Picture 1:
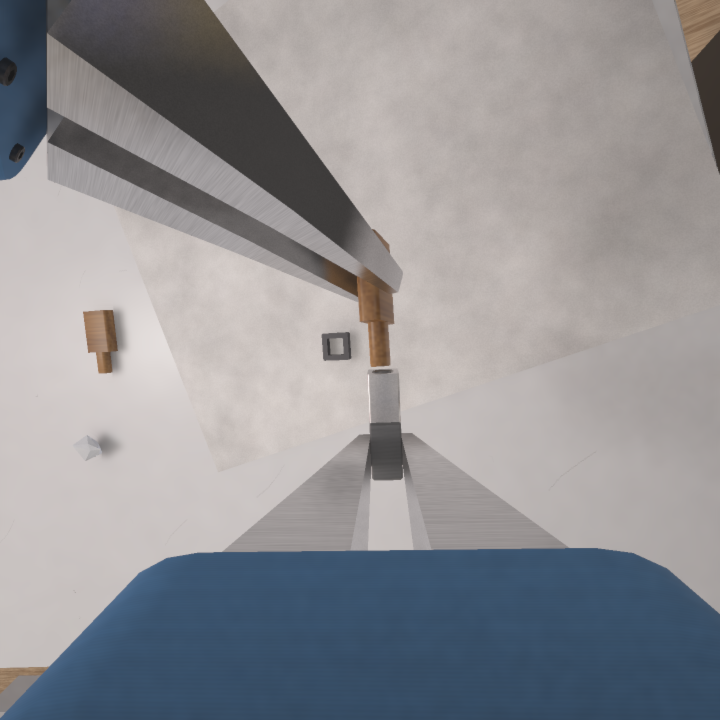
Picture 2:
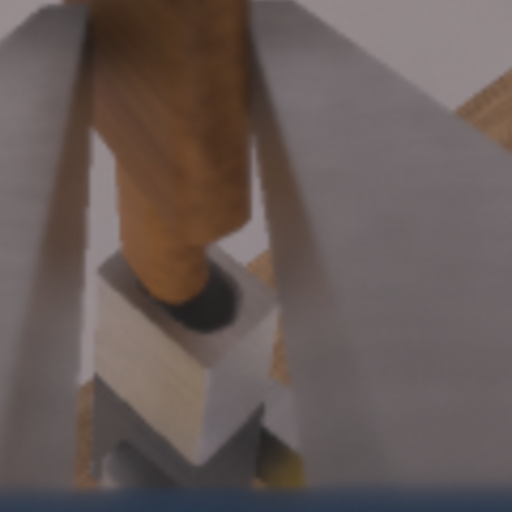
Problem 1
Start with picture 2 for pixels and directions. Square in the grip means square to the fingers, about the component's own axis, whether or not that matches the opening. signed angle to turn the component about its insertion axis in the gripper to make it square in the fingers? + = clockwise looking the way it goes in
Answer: +29.5°
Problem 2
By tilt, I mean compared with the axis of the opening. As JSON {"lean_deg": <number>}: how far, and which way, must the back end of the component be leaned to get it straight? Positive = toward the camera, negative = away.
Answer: {"lean_deg": 2.4}
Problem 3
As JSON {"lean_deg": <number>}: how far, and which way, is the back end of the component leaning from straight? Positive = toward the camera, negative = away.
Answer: {"lean_deg": -2.4}
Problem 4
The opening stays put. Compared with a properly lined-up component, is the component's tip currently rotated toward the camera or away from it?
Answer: The tip is rotated 2.4° toward the camera.
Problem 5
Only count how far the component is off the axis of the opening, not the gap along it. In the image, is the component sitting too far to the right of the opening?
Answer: No
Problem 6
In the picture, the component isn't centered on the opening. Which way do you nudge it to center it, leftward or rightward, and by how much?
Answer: Rightward, 3.0 mm
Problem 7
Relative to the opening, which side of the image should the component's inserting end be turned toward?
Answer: Left
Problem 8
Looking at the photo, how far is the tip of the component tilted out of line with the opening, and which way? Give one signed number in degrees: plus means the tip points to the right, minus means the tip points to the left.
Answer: 4.8°
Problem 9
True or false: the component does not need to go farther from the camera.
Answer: True
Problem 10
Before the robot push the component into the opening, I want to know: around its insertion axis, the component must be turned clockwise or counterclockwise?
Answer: Counterclockwise
